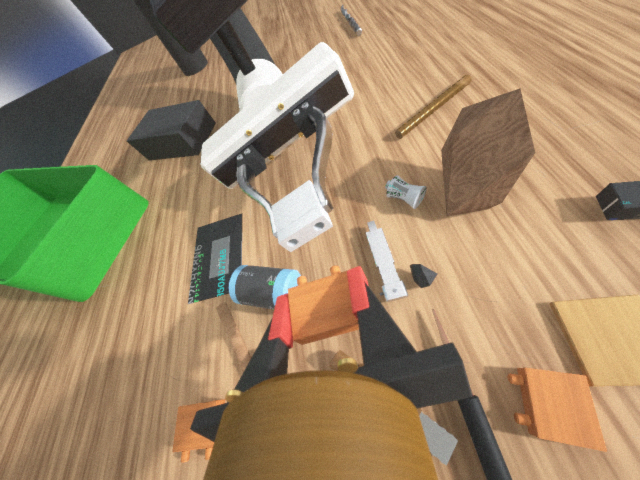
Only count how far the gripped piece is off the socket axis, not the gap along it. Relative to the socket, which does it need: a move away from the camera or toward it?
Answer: toward
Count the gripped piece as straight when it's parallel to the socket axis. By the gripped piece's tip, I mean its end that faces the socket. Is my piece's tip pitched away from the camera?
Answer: No.
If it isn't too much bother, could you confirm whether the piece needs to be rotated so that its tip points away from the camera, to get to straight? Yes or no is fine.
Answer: Yes
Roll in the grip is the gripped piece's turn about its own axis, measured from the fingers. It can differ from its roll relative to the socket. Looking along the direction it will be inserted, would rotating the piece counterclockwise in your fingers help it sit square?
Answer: Yes
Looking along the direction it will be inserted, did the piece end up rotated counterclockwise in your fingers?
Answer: No
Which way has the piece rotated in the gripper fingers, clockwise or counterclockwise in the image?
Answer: Clockwise
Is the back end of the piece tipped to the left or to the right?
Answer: left
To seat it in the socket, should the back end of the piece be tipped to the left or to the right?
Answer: right
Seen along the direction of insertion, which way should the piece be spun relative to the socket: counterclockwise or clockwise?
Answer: It should be spun counterclockwise.
